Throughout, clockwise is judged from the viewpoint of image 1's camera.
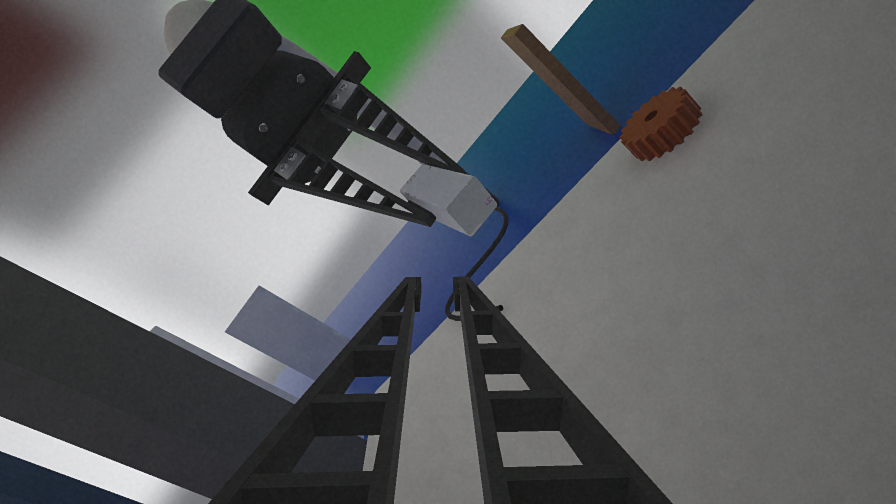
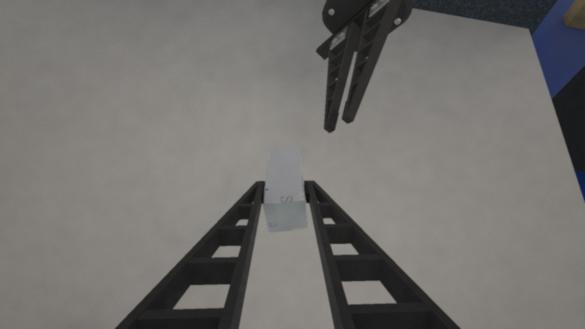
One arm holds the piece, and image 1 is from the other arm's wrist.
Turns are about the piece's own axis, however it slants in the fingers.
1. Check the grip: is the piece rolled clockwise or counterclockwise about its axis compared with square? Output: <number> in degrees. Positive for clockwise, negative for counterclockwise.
5.9

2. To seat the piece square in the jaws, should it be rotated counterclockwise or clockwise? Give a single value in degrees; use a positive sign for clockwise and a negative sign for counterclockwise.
-5.9
